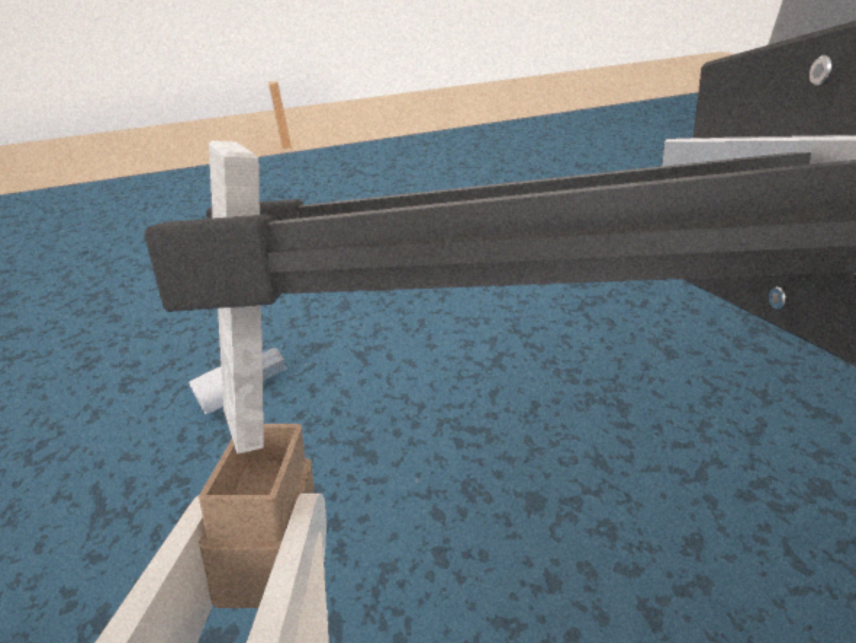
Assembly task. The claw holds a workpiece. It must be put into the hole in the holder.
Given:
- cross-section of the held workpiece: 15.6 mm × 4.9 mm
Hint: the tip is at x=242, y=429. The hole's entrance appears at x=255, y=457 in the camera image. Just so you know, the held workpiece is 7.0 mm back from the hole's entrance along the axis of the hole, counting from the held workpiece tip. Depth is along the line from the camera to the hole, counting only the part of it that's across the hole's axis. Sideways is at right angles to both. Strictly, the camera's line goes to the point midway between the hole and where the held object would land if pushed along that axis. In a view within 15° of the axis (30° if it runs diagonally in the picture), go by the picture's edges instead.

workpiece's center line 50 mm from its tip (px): x=233, y=181
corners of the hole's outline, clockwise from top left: x=244, y=427, x=296, y=427, x=269, y=494, x=206, y=494
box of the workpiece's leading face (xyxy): [227, 409, 259, 453]
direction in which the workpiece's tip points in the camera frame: [-0.11, 0.91, 0.40]
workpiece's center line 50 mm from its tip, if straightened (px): x=205, y=178
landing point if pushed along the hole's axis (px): x=246, y=458
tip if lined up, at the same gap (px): x=251, y=429
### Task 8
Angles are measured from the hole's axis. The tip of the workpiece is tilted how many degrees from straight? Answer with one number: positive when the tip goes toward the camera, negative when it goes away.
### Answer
-4°
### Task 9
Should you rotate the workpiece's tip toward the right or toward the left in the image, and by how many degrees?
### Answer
Toward the right, 5°
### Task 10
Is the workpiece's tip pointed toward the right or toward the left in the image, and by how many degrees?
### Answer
Toward the left, 5°
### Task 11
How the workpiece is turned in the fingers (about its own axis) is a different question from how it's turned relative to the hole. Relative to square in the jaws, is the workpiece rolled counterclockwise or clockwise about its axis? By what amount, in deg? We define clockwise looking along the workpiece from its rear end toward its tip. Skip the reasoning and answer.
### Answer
counterclockwise, 29°
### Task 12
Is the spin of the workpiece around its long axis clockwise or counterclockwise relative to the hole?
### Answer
counterclockwise
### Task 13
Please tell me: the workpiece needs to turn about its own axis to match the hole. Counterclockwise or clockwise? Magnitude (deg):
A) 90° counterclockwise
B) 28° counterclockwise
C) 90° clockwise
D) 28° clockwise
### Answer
D
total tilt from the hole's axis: 7°
